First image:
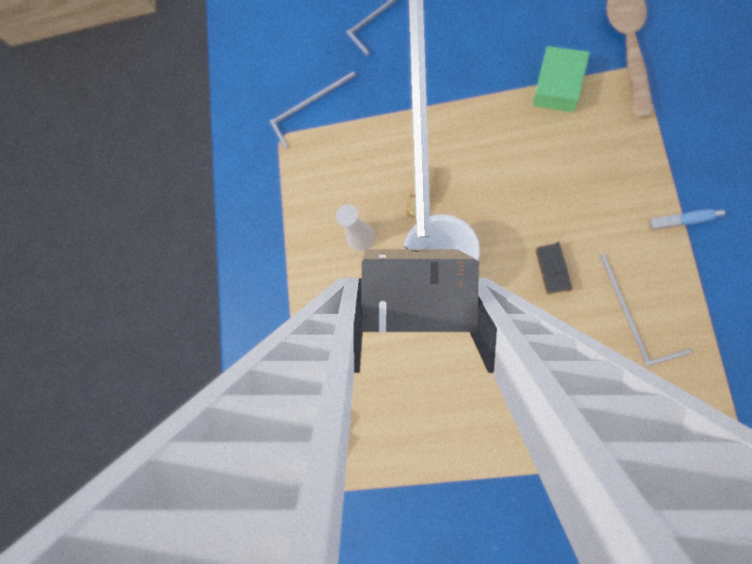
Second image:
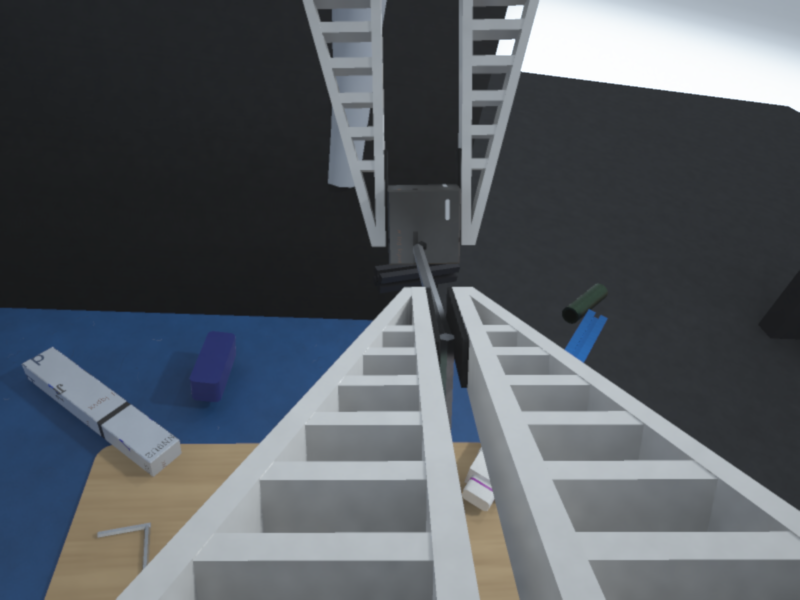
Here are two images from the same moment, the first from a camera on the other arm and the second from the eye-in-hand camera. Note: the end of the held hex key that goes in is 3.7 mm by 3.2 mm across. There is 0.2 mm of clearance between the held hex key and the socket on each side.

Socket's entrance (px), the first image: (417, 251)
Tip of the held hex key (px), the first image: (423, 236)
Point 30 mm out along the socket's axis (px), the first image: (419, 127)
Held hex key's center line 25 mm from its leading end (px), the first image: (420, 134)
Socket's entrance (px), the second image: (421, 246)
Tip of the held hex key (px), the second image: (417, 248)
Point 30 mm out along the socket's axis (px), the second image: (425, 268)
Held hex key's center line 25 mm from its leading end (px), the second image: (423, 270)
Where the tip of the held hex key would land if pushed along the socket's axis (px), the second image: (417, 246)
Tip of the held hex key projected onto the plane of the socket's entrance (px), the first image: (423, 251)
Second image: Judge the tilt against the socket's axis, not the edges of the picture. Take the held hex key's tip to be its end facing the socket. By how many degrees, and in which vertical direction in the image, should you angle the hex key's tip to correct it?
2° down
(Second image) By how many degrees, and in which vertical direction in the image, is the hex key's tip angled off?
2° up
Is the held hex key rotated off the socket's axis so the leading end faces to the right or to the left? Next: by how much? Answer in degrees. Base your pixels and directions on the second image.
Left, 3°
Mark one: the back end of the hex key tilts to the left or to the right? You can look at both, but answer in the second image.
right
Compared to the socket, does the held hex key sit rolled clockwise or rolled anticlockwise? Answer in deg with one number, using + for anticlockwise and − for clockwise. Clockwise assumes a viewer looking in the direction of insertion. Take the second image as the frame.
-1
